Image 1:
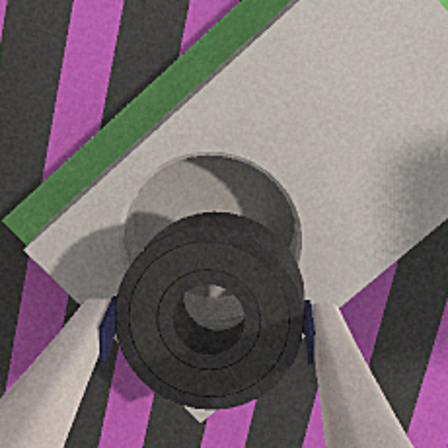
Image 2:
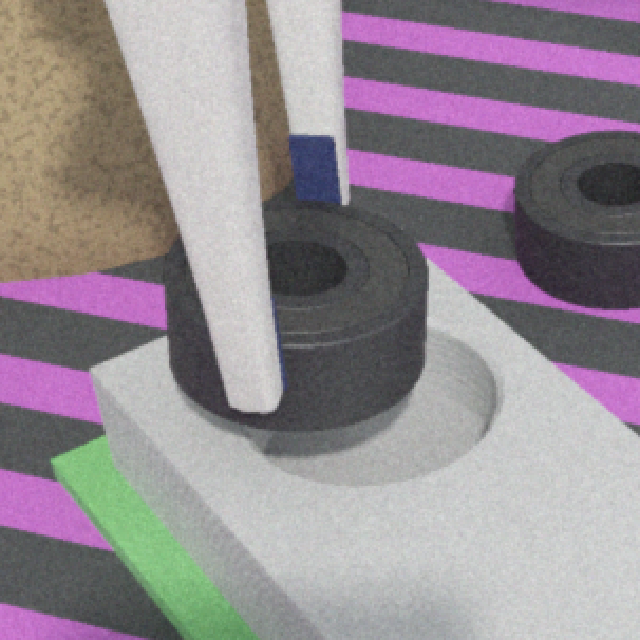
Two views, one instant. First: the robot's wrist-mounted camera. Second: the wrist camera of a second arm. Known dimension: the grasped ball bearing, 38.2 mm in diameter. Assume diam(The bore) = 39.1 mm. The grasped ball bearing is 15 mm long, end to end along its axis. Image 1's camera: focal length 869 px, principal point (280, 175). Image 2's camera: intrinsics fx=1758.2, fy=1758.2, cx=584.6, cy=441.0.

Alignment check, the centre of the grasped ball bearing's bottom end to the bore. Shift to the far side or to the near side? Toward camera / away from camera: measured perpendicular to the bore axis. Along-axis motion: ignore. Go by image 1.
Near side

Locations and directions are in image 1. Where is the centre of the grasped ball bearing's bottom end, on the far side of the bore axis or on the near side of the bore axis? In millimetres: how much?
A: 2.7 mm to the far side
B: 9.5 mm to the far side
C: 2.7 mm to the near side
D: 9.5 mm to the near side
B

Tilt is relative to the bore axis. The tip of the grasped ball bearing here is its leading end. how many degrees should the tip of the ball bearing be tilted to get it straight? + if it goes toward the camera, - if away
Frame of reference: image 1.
+5°

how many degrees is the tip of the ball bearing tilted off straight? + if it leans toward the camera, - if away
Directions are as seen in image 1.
-5°

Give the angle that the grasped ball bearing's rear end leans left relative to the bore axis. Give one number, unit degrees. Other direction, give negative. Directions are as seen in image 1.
+4

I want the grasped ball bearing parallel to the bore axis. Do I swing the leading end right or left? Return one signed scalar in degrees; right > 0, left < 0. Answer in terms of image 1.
-4
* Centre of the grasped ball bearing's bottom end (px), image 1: (217, 298)
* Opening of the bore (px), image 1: (210, 241)
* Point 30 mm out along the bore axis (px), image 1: (201, 290)
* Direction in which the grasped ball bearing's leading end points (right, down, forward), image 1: [0.04, -0.15, 0.99]
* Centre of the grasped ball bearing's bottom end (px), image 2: (298, 352)
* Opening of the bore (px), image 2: (371, 394)
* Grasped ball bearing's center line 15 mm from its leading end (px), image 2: (297, 269)
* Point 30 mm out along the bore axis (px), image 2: (352, 235)
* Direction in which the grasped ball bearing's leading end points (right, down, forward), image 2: [-0.09, 0.77, 0.63]
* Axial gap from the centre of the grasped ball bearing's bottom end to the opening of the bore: 9.3 mm
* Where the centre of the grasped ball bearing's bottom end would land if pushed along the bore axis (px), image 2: (305, 399)
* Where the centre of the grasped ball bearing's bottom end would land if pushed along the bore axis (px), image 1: (219, 282)
